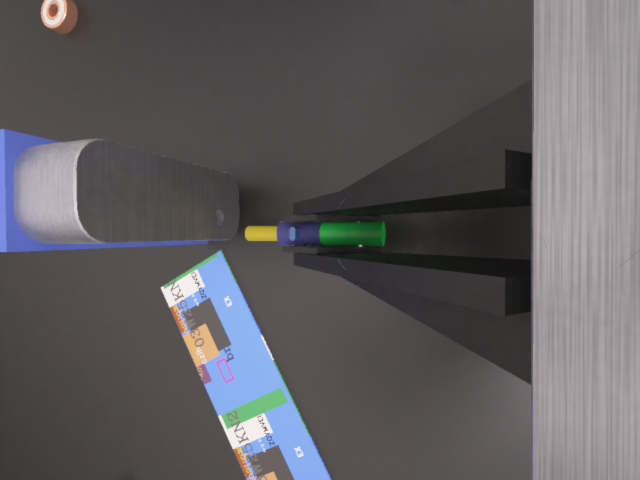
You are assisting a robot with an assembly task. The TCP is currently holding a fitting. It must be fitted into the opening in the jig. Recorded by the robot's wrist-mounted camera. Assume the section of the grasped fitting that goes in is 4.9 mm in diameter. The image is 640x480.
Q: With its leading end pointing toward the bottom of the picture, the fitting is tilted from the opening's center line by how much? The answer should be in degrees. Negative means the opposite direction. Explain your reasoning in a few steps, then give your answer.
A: Leading end at (248, 233)
30 mm back along its center line: (333, 233)
If it were straight, that would be at (333, 232)
The difference has a component of 1.0 px toward the bottom of the picture
At about 3.2 px/mm, that's 1.0 / 3.2 = 0.3 mm
Its rear end leans asin(0.3 / 30) = 1° that way, so its leading end points toward the top of the picture
Answer: -1
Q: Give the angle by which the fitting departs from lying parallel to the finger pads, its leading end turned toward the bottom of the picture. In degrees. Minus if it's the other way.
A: -1
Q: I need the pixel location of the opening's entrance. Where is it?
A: (219, 217)
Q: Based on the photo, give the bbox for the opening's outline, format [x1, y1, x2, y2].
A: [214, 209, 223, 224]
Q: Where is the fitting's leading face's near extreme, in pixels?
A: (244, 233)
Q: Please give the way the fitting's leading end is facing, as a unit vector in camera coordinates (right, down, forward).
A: [-0.95, -0.01, 0.32]
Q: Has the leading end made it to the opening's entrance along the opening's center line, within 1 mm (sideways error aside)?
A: No
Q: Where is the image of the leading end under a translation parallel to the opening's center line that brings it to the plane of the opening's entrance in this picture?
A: (221, 233)
